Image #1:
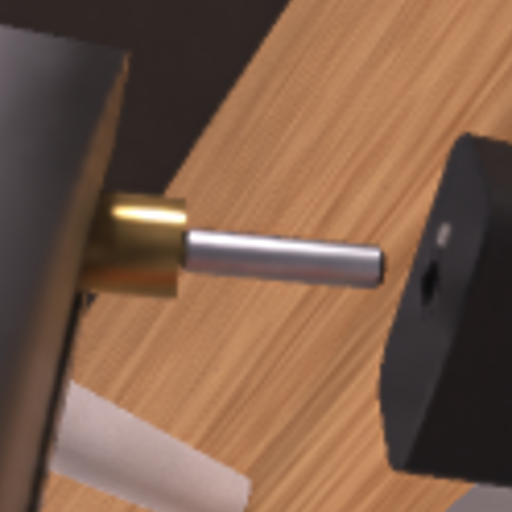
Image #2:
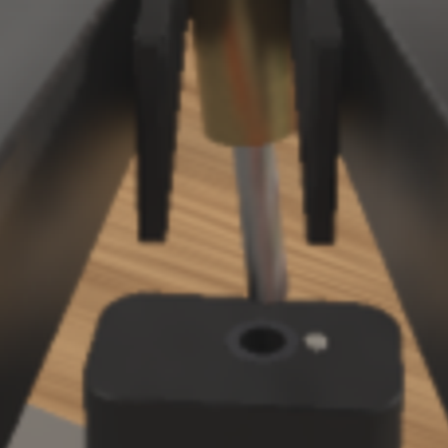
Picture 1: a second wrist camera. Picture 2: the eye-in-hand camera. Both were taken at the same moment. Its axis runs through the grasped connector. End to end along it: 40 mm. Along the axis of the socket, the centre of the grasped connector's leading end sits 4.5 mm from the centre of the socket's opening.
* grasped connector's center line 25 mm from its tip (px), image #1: (102, 242)
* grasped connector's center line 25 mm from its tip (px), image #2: (244, 52)
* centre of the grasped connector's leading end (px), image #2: (268, 297)
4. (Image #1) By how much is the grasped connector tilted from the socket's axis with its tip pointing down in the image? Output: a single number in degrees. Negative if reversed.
-5
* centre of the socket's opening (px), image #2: (262, 341)
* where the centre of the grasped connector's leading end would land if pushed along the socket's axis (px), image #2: (268, 339)
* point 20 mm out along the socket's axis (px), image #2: (265, 150)
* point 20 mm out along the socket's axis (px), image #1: (211, 242)
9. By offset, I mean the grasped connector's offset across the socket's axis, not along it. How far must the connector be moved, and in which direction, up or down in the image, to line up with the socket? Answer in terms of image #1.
1 mm down
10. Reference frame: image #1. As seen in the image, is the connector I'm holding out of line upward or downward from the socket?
upward
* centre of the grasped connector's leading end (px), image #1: (382, 268)
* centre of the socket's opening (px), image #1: (429, 283)
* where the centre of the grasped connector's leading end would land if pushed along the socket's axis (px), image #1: (431, 277)
